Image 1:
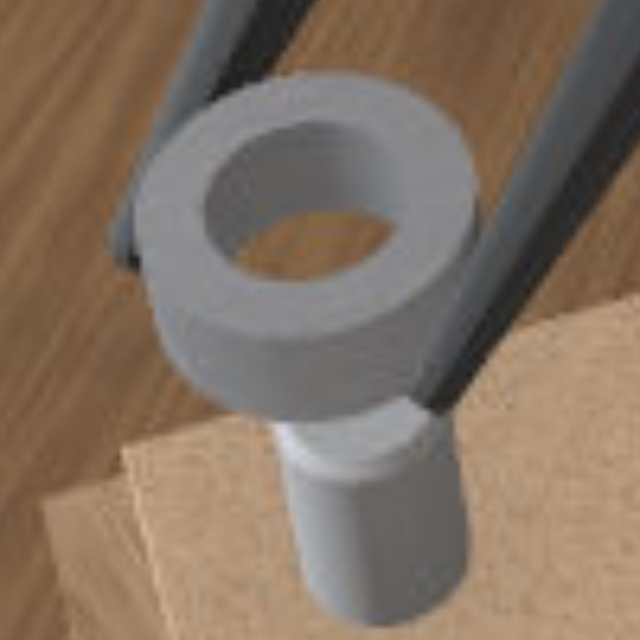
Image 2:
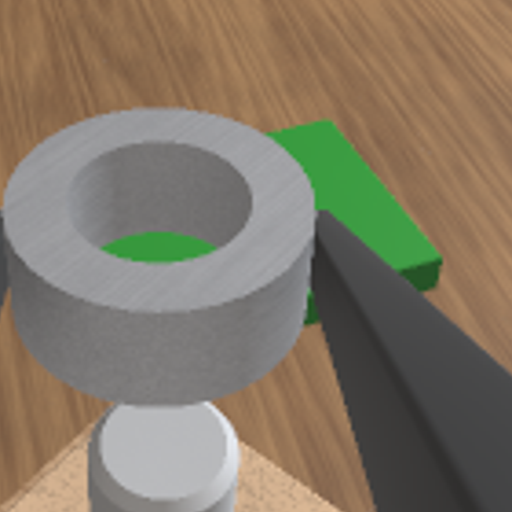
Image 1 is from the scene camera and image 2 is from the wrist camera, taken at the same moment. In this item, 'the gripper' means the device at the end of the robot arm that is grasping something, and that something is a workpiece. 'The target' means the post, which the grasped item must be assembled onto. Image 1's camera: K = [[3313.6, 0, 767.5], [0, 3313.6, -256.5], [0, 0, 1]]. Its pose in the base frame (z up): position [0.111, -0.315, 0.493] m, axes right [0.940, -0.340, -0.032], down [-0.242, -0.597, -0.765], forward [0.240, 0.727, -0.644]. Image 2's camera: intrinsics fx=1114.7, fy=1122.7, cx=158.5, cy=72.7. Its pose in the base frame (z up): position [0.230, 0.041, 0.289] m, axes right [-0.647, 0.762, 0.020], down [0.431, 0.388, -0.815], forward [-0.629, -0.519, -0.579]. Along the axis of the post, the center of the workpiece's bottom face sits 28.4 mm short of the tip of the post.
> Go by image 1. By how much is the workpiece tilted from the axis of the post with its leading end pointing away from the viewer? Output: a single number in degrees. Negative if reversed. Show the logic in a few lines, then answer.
If it were straight, the workpiece would be seen about 42° from end-on
It's seen about 39° from end-on
Its rear end leans 42 - 39 = 3° toward the viewer, so its leading end points away from the viewer
Answer: +3
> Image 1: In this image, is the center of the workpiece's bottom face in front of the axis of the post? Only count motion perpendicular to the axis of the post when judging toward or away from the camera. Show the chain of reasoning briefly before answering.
Image 1: leading end at (322, 287), post at (360, 400)
Image 2: leading end at (159, 291), post at (163, 442)
Let g be the gap along the axis, d the offset away from image 1's camera, and s the offset to the right in image 1
s ≈ -2.2 mm
In image 1 it looks 14.8 mm out along the axis: 0.64 g + 0.77 d = 14.8
In image 2 it looks 20.5 mm out along the axis: 0.59 g - 0.57 d - 0.57 s = 20.5
Solving: g = 28.4 mm, d = -4.4 mm
Answer: yes
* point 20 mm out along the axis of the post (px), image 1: (342, 302)
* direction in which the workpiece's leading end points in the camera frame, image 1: [0.03, 0.74, 0.68]
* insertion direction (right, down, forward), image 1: [0.03, 0.76, 0.64]
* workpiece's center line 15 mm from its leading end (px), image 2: (159, 210)
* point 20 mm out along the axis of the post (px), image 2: (166, 356)
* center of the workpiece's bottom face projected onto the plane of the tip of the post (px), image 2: (155, 417)
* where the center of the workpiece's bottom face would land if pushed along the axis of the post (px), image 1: (348, 428)
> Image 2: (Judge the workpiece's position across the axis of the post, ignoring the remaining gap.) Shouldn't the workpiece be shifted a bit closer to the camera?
Yes
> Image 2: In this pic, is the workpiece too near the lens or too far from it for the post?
Too far
